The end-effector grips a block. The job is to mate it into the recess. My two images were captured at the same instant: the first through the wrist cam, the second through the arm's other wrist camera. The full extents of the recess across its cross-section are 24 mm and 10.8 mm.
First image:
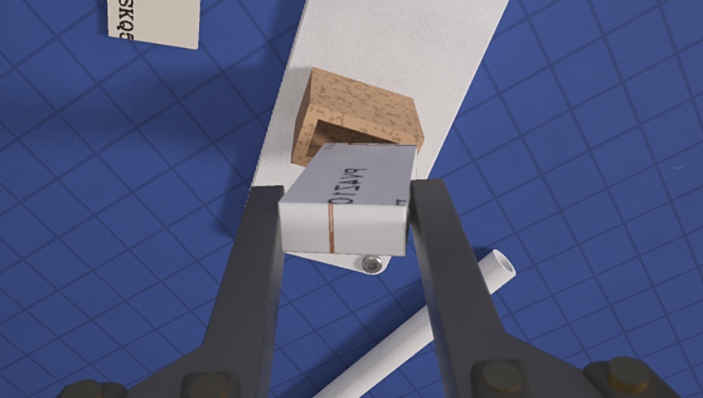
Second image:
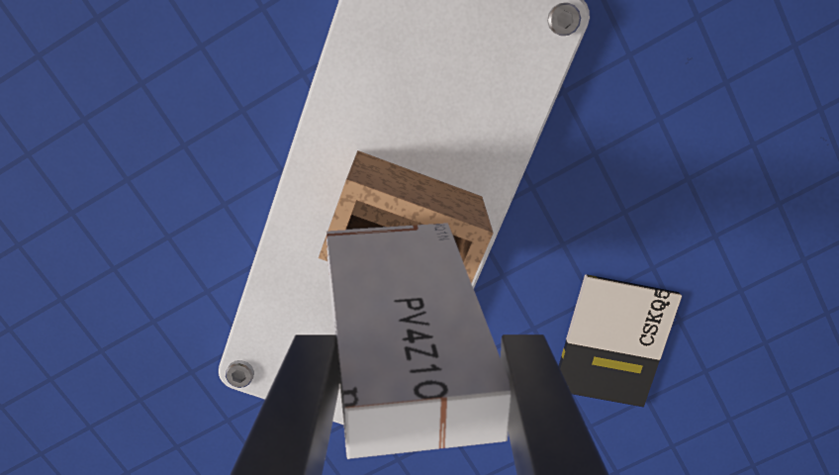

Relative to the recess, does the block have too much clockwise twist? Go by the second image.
No.

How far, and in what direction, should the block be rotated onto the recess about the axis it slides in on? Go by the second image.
21 degrees clockwise

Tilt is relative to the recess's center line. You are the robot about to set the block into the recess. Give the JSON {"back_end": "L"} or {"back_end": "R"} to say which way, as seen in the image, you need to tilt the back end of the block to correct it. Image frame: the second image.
{"back_end": "L"}

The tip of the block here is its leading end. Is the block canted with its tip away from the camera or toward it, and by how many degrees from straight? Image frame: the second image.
Tip toward the camera, 12°

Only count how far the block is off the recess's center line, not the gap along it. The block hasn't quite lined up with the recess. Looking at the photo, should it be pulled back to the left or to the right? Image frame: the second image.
It should be pulled back to the right.

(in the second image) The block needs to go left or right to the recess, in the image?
Right

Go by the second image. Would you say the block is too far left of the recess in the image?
Yes

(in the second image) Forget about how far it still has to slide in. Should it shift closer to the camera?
No

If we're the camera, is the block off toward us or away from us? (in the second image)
toward us

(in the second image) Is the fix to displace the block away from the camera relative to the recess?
Yes
